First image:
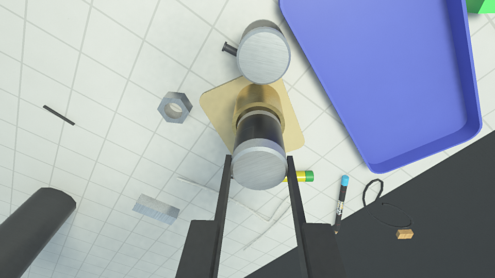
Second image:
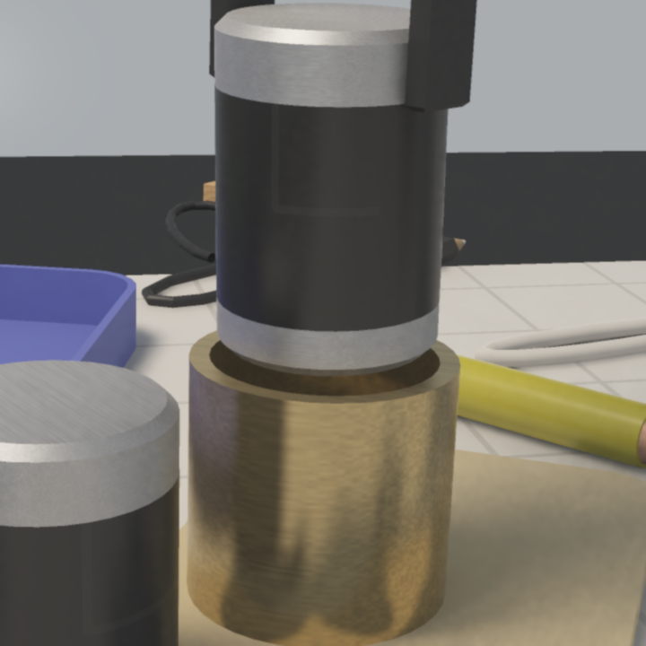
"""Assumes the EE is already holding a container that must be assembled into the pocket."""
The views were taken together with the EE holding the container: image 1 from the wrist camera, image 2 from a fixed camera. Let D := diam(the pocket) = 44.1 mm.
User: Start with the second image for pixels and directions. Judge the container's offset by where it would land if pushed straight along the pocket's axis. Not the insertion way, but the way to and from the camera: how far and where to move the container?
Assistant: 1.5 mm closer to the camera
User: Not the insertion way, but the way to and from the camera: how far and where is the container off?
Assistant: 1.5 mm too far from the camera
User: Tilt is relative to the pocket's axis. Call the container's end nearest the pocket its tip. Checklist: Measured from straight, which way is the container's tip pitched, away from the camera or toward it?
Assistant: The tip is pitched 2° away from the camera.
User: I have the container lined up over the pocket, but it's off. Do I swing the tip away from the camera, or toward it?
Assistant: Toward the camera.
